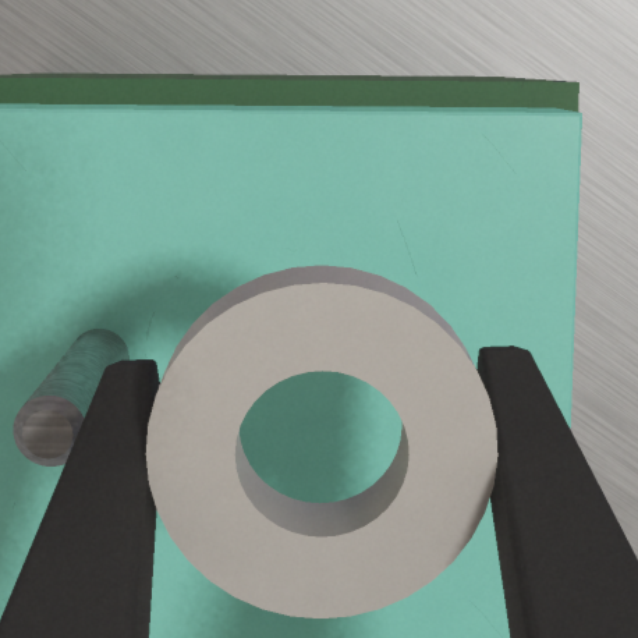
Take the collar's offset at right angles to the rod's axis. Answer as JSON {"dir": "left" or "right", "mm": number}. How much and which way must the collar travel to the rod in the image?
{"dir": "left", "mm": 28.2}
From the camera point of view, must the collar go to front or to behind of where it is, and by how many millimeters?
To behind, 13.4 mm
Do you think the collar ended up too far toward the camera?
Yes
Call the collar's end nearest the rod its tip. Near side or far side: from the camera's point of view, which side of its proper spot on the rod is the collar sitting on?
Near side
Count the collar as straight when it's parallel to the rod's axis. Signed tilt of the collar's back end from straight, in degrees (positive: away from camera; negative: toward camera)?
+2°
